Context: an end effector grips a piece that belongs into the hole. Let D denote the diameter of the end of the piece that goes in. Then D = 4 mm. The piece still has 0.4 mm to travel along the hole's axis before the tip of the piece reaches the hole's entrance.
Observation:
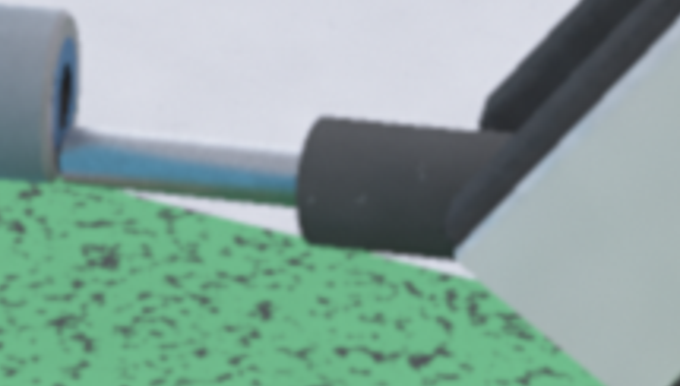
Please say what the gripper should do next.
Swing the piece's tail end 12° further from the camera, pivoting on its tip. Move the piece 3.8 mm toward the top of the picture and 0.8 mm further from the camera. Then guide it straight in.

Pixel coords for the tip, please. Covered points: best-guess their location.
(64, 154)

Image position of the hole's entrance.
(64, 97)

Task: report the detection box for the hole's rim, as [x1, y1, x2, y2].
[57, 61, 71, 132]

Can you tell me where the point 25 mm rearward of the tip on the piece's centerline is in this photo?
(419, 191)

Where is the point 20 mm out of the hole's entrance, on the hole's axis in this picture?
(361, 120)

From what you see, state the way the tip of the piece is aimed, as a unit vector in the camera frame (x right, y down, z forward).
[-0.95, -0.09, 0.30]

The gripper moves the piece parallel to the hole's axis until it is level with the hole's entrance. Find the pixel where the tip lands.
(57, 154)

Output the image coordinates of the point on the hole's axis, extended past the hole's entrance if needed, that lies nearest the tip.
(70, 97)
